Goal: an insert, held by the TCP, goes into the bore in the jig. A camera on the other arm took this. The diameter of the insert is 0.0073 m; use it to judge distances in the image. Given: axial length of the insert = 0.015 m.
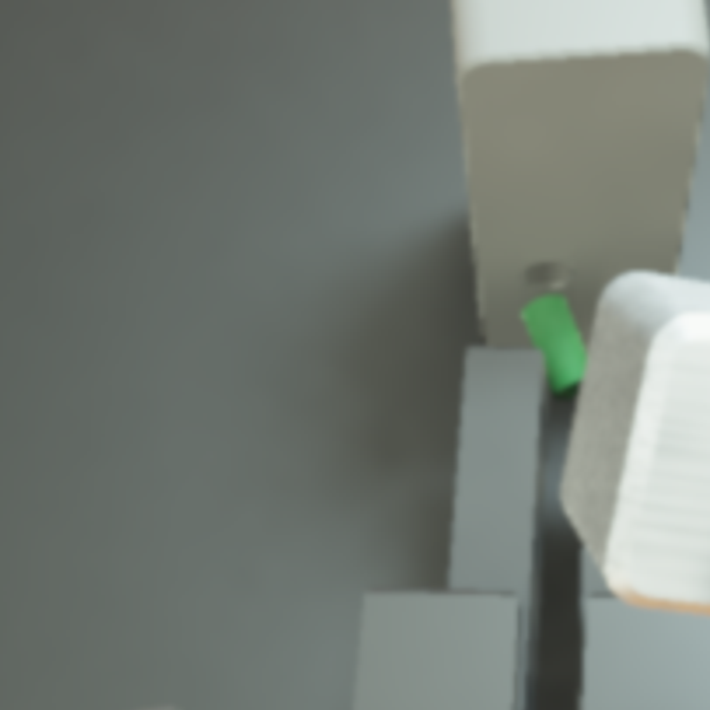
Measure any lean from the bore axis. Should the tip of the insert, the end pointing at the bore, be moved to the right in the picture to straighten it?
Yes

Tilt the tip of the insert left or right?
Right

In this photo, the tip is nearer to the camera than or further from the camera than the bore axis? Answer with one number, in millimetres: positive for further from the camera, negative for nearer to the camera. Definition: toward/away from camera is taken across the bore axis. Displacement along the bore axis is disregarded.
3

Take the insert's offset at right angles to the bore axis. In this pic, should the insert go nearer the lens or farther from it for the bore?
Nearer

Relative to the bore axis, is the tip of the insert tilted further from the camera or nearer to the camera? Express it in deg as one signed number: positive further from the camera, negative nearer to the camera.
-3

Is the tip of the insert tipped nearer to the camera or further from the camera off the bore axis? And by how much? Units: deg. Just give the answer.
3 deg nearer

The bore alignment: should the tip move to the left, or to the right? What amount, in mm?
1 mm right

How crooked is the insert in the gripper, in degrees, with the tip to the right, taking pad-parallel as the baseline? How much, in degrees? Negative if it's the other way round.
-21
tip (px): (543, 306)
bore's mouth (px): (546, 276)
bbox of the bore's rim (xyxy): [522, 263, 571, 288]
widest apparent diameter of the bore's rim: 49 px
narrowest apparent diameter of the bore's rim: 24 px
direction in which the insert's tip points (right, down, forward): [-0.33, -0.89, 0.33]
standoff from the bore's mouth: 4 mm
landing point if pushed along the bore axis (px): (541, 286)
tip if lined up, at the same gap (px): (548, 296)
